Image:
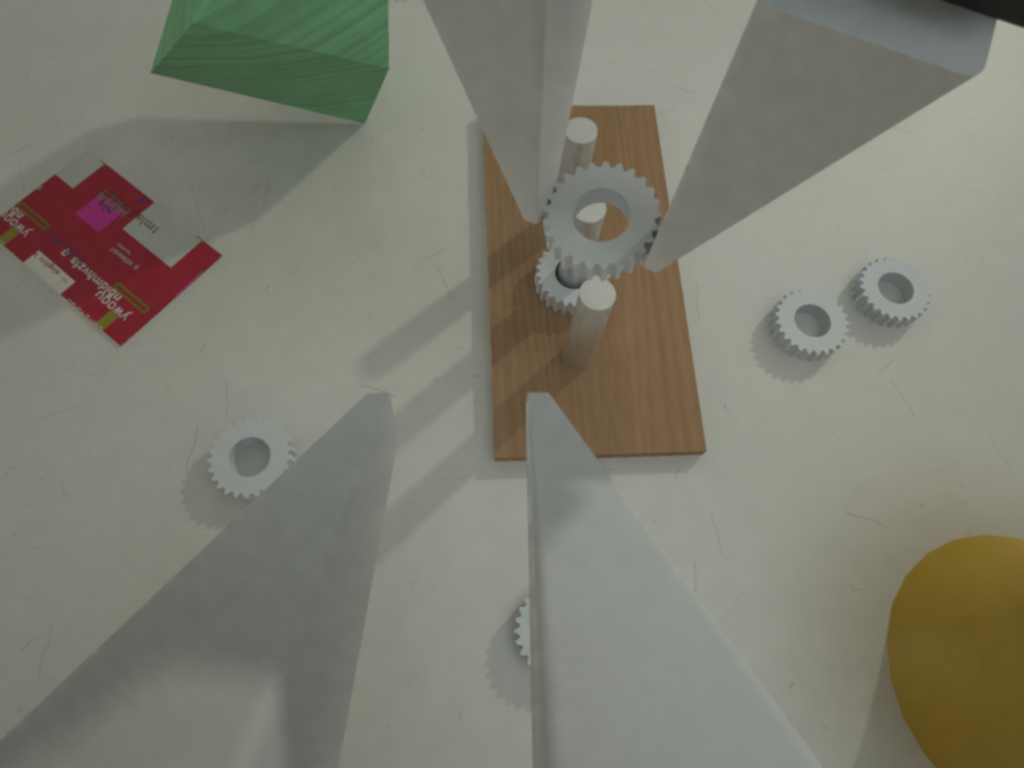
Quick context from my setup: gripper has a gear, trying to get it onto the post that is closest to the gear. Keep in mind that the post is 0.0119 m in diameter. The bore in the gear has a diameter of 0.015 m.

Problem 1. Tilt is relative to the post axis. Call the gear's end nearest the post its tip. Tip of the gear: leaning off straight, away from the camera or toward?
Away
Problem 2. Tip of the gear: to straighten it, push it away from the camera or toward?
Toward
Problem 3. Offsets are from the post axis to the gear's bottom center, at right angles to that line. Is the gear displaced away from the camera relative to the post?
No
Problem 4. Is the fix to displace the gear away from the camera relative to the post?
Yes
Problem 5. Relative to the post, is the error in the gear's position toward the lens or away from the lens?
Toward the lens
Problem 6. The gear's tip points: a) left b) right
b
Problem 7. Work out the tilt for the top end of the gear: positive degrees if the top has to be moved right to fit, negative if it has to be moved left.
+5°
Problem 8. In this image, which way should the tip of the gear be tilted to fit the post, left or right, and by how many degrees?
Left, 5 degrees
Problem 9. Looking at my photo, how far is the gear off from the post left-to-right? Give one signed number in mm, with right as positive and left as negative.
-4.8 mm
